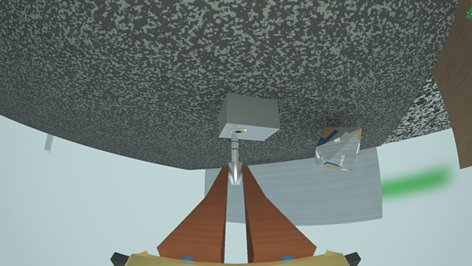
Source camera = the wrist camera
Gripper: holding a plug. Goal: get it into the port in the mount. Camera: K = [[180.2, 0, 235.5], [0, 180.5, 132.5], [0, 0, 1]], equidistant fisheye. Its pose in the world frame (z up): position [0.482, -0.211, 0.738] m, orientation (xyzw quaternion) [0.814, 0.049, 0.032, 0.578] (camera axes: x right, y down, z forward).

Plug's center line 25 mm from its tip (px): (235, 157)

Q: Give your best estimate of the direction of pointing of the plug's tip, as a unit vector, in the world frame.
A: [-0.02, -0.06, -1.00]

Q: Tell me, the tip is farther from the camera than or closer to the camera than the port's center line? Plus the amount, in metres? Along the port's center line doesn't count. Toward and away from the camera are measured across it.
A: Unclear from this view: probably between 0.009 m closer and 0.004 m farther. A closer look or another angle would help.
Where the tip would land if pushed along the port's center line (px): (234, 130)
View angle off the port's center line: 70°

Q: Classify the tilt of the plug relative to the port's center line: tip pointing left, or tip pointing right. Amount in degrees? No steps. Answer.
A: 2° left
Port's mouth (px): (238, 131)
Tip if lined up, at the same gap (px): (238, 134)

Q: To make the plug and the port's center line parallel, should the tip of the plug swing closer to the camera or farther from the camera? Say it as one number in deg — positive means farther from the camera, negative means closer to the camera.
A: -3
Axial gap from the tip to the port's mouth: 0.003 m
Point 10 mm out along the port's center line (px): (238, 141)

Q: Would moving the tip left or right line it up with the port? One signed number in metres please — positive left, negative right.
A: -0.004

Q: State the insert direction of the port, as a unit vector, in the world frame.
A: [0.00, 0.00, -1.00]

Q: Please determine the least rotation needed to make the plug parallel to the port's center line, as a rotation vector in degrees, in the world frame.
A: [3, -1, 0]

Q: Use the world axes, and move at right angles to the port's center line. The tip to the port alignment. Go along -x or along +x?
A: +x
